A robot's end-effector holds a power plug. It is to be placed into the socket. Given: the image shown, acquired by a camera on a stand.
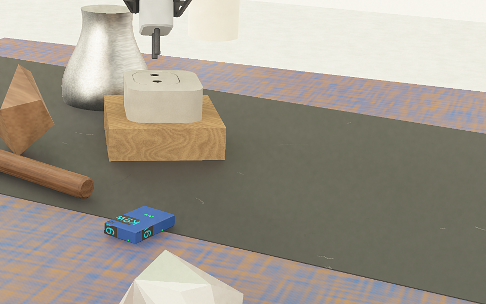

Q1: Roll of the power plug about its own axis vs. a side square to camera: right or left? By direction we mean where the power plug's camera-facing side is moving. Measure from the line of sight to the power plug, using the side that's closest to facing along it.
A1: Right
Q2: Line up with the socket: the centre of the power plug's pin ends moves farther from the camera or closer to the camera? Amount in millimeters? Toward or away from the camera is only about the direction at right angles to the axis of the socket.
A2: Can't tell exactly from this view: somewhere between 15.0 mm closer and 2.0 mm closer. I'd look again from closer, or from another side.
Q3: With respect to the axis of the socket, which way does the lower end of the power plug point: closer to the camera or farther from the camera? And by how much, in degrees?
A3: Closer, 21 deg
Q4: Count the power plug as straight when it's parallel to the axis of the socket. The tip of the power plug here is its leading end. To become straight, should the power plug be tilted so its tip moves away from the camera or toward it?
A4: It should be tilted so its tip moves away from the camera.
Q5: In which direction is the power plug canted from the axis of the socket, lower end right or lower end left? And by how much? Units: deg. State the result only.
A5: Right, 1 deg
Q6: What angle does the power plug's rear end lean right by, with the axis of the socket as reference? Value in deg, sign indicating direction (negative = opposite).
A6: -1
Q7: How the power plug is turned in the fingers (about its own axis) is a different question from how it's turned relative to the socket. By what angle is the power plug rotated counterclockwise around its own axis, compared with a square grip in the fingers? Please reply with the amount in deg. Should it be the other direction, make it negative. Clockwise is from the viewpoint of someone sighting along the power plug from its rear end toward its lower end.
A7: 24
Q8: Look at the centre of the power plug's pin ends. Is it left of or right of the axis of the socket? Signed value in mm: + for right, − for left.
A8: -0.3
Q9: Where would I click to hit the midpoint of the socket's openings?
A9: [155, 78]
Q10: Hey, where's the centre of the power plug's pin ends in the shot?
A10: [155, 56]
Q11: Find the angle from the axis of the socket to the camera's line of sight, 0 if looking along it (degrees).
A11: 77 deg
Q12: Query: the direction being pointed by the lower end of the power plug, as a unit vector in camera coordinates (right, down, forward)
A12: [0.01, 1.00, -0.06]
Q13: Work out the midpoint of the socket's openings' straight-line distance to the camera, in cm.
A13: 66.9 cm
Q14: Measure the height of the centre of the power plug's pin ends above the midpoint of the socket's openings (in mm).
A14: 12.7 mm
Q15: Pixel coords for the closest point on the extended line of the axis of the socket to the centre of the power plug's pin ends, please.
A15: [156, 60]
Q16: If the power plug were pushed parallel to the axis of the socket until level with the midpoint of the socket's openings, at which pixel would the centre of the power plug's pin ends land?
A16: [155, 74]
